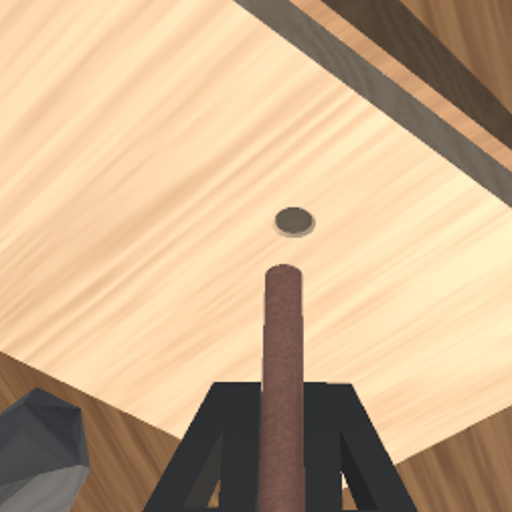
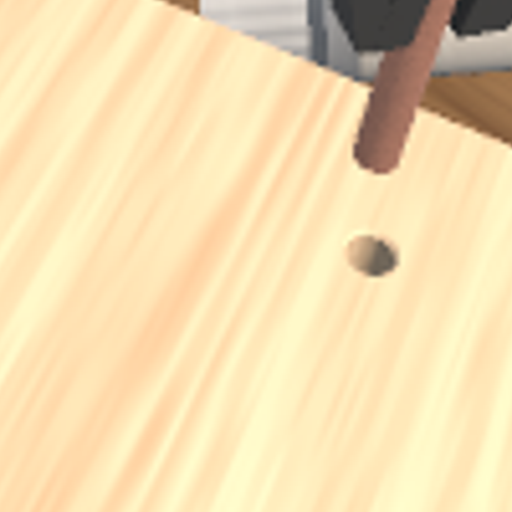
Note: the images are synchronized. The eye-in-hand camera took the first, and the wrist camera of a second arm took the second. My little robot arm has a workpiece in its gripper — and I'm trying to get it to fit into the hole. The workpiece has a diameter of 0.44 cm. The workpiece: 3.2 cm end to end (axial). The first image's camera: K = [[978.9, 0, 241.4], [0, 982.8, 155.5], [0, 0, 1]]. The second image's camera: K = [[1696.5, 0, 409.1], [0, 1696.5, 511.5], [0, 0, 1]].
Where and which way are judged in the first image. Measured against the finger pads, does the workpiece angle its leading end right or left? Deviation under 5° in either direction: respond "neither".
neither
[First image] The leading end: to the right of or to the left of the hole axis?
left
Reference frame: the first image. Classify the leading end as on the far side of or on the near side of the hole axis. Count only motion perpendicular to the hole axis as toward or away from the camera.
near side
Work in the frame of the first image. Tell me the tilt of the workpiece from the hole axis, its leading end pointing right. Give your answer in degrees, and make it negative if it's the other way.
0
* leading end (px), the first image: (283, 276)
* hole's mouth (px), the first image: (293, 222)
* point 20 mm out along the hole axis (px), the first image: (293, 352)
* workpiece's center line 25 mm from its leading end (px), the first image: (281, 471)
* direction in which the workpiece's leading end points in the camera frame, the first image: [0.04, -0.67, 0.74]
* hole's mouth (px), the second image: (371, 252)
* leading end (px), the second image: (376, 155)
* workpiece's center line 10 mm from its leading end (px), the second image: (402, 76)
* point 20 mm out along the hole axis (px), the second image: (423, 108)
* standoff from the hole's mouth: 11.2 mm
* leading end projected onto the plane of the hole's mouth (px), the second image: (349, 232)
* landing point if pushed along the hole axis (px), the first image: (284, 207)
